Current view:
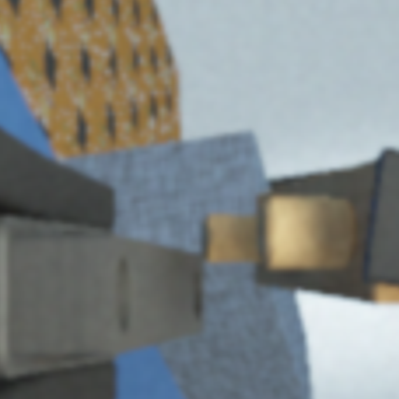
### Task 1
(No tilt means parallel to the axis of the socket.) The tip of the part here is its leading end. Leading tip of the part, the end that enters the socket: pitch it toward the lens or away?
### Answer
Away
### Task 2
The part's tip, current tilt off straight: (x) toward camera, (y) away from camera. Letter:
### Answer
x
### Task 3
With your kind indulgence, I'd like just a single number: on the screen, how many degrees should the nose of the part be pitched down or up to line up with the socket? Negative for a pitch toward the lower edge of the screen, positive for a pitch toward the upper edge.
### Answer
-2°
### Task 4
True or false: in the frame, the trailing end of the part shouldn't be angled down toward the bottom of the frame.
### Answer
True
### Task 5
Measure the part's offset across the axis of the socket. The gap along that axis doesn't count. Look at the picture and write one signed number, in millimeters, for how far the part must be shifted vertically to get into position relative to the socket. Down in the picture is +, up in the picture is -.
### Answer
+7.0 mm
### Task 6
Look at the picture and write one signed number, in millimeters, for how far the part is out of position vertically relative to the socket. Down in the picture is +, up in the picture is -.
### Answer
-7.0 mm
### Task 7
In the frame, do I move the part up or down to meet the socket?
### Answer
down
